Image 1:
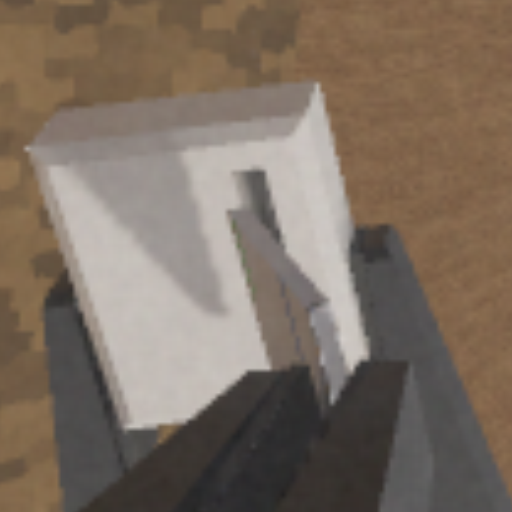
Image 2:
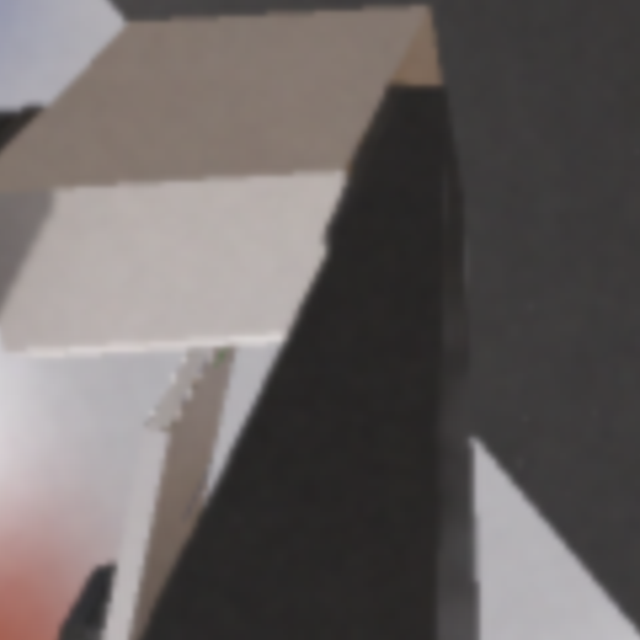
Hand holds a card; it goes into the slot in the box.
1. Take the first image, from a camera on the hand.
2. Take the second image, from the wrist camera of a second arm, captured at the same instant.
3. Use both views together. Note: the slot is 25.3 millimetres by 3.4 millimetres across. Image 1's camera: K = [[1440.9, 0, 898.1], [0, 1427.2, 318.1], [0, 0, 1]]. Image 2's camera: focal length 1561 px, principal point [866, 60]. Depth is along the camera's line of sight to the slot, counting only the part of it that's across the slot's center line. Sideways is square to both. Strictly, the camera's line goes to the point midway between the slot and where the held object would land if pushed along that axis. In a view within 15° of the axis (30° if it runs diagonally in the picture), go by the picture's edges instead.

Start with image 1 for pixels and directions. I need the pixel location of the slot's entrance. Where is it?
[275, 271]

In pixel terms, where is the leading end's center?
[263, 308]

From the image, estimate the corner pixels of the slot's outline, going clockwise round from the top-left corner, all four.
[231, 171], [264, 167], [315, 364], [285, 368]

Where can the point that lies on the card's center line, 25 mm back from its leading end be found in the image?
[327, 394]

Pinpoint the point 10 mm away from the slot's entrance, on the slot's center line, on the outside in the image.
[264, 306]

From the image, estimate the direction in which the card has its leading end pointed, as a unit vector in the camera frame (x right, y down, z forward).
[-0.58, -0.34, 0.74]

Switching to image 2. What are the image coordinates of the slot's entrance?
[177, 251]

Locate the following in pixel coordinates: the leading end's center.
[201, 350]

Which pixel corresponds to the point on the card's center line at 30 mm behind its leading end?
[151, 595]

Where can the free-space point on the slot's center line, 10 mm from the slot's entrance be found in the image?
[199, 345]

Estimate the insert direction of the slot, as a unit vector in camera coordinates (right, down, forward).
[-0.03, -0.92, -0.39]

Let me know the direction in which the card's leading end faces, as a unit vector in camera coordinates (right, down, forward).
[0.31, -0.88, -0.35]

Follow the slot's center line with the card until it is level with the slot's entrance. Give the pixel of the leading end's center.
[177, 251]

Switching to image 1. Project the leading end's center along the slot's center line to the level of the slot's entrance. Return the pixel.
[275, 271]

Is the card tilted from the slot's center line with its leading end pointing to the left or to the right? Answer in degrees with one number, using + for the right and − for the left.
-18

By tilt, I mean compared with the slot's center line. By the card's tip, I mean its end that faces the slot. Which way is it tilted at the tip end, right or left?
left

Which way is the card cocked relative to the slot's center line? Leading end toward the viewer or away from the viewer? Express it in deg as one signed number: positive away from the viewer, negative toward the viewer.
+10

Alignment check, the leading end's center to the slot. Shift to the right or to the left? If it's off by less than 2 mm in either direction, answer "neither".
neither
